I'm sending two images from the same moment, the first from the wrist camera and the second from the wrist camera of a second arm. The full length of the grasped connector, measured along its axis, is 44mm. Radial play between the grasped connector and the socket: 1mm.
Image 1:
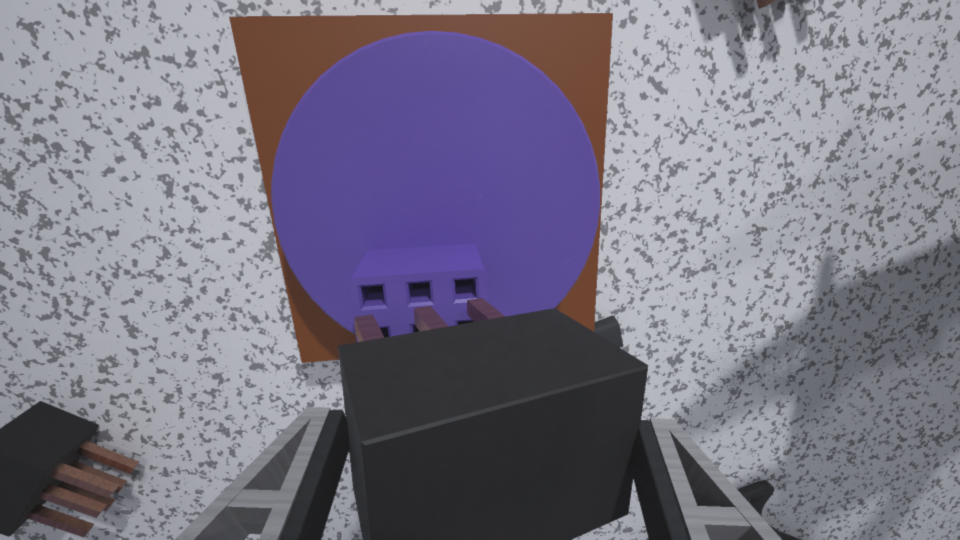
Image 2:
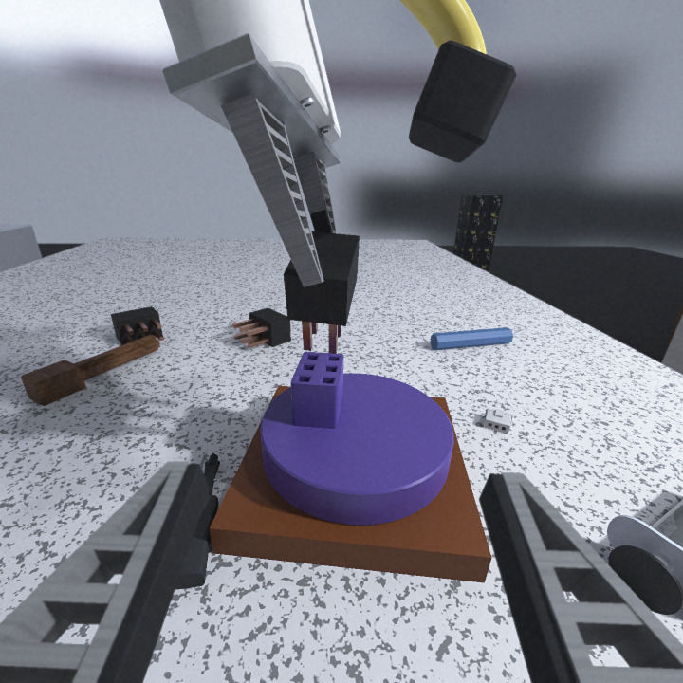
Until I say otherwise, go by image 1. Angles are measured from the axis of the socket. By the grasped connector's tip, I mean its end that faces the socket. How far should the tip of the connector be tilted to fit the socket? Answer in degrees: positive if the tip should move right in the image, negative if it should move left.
+17.5°
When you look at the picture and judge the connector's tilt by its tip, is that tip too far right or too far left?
The tip is too far left.
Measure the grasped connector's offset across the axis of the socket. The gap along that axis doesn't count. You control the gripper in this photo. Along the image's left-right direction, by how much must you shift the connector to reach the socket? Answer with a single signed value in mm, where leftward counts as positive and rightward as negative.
+0.8 mm
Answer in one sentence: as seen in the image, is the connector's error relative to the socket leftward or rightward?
Its error is rightward.
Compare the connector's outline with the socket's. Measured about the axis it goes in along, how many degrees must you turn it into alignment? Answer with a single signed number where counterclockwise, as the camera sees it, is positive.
+3.0 degrees
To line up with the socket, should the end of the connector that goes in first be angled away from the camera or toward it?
toward
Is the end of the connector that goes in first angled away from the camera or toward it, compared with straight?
away
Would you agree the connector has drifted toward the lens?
Yes
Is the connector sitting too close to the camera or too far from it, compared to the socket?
Too close
